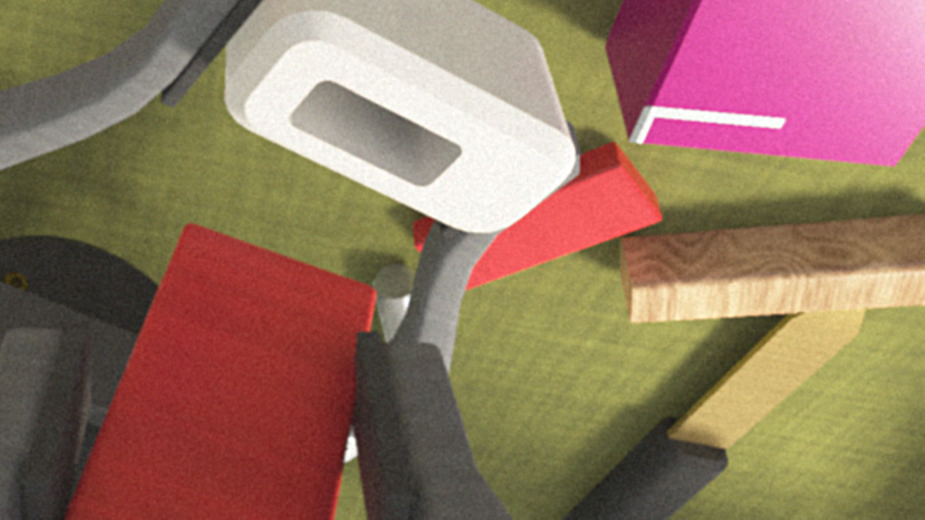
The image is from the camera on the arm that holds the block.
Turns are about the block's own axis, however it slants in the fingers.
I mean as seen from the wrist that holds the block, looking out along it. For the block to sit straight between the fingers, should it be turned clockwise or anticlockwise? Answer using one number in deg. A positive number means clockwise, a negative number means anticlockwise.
-12

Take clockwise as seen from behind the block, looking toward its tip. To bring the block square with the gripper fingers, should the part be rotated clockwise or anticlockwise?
Anticlockwise

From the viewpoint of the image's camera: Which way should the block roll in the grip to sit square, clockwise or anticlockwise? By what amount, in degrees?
Anticlockwise, 12 degrees
